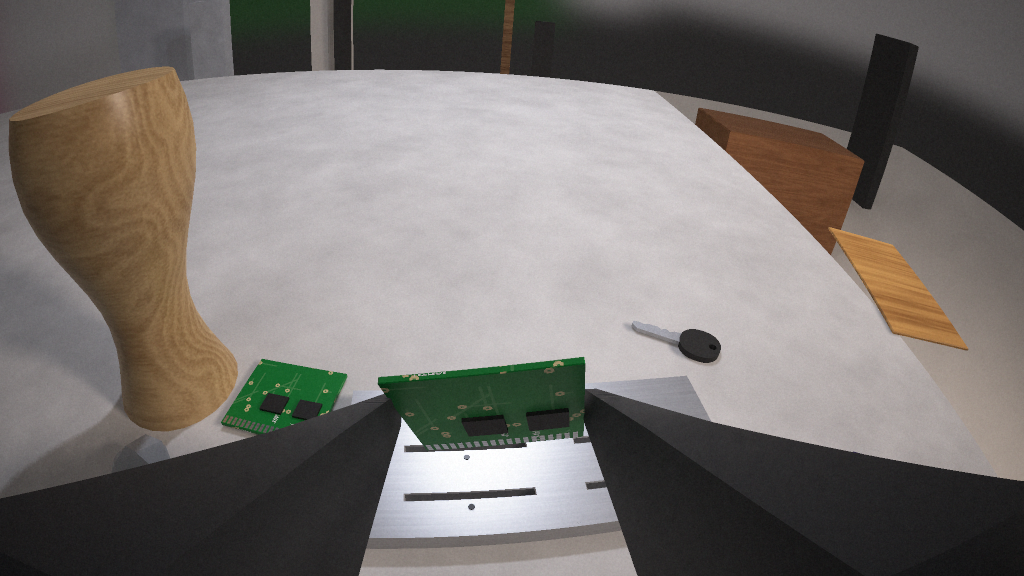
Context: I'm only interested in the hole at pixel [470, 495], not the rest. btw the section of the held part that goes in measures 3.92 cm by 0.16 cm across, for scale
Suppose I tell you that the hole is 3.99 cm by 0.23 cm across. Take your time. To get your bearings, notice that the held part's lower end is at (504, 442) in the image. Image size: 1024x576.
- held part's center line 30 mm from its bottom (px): (484, 388)
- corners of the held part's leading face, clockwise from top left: (427, 444), (582, 430), (583, 436), (427, 450)
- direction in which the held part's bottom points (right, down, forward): [0.11, 0.62, 0.78]
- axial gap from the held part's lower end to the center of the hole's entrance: 34.0 mm
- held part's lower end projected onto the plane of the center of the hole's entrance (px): (496, 511)

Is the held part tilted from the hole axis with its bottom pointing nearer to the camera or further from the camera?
further

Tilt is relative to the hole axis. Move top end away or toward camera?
away

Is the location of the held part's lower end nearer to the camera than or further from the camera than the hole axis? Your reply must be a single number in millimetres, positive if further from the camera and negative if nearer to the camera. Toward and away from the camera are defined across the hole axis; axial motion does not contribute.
-5.2

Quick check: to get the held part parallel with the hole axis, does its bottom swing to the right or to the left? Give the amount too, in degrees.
left, 10°

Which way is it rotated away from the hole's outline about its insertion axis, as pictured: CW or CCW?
CW

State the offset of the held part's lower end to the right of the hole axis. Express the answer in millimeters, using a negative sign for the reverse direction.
8.2
